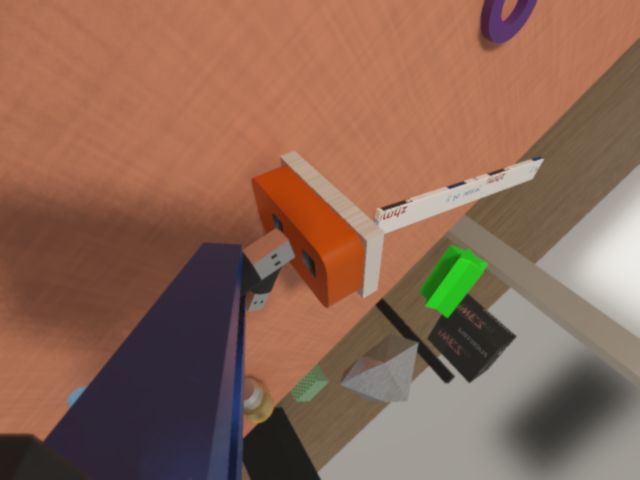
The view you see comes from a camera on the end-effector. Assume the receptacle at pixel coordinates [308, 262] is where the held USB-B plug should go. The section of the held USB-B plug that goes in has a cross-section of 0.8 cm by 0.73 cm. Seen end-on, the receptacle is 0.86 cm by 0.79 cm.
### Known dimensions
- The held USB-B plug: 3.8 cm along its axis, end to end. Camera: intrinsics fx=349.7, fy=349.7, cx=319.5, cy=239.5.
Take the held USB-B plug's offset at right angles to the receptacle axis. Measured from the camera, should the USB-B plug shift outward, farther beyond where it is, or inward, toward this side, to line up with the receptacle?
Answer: Outward
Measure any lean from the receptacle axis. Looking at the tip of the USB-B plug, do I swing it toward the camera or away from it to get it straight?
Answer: Away
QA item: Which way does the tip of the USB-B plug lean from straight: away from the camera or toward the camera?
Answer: The tip leans 6° toward the camera.
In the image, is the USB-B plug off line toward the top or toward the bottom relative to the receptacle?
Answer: Toward the top
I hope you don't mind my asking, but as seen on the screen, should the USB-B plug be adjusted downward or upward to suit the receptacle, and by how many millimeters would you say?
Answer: Downward, 9 mm
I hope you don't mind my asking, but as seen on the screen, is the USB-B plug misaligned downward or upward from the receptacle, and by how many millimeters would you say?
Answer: Upward, 9 mm
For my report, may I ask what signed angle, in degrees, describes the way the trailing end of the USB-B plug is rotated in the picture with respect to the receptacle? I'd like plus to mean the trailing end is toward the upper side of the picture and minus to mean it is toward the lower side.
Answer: -8°
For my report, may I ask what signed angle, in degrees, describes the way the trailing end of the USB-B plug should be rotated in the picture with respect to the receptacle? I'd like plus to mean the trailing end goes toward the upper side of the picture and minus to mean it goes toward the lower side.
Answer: +8°
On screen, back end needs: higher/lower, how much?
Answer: Higher, 8°
